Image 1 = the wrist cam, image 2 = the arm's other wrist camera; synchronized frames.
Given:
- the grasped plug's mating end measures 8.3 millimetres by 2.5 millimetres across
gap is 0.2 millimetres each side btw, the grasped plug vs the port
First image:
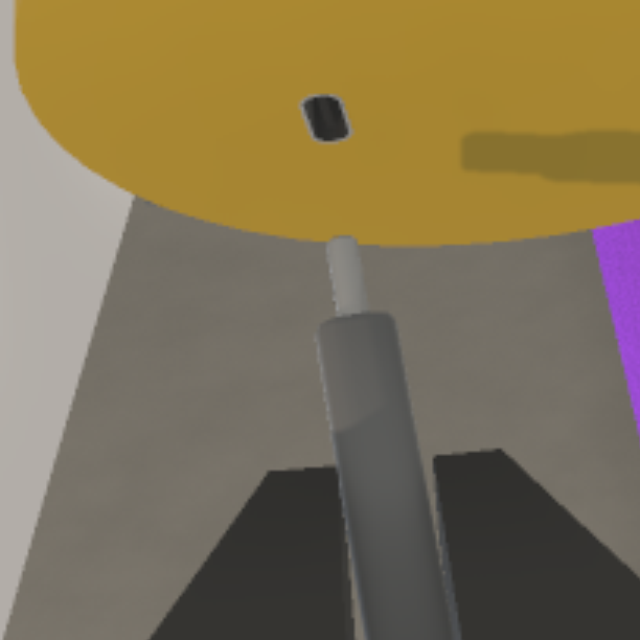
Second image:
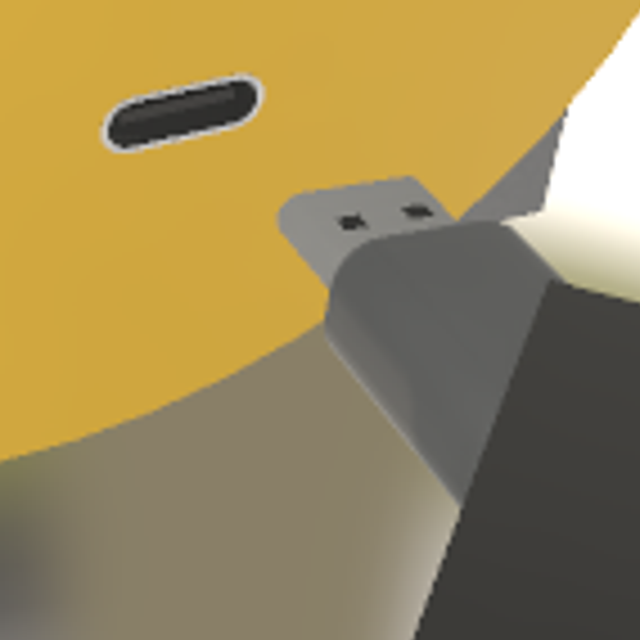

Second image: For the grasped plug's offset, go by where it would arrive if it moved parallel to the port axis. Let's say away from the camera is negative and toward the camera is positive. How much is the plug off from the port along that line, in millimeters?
-3 mm
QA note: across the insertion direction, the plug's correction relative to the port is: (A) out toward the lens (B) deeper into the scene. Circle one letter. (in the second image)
A
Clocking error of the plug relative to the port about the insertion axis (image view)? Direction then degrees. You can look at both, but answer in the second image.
CW 5 deg
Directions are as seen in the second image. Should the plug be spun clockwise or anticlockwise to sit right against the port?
anticlockwise
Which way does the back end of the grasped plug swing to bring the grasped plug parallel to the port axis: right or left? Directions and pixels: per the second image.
left
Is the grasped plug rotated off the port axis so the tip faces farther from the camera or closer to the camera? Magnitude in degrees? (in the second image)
3 degrees farther
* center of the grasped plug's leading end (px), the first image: (342, 253)
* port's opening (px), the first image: (326, 118)
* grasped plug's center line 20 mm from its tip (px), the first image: (383, 490)
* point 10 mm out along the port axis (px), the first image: (336, 233)
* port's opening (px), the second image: (183, 113)
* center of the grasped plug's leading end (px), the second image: (348, 202)
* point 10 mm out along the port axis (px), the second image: (263, 222)
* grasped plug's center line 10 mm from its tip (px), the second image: (451, 317)
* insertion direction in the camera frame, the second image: [-0.57, -0.71, 0.41]
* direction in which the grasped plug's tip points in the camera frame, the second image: [-0.58, -0.67, 0.46]
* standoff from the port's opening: 10 mm
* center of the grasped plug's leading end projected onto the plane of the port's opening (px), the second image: (264, 98)
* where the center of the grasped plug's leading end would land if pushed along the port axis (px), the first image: (332, 142)
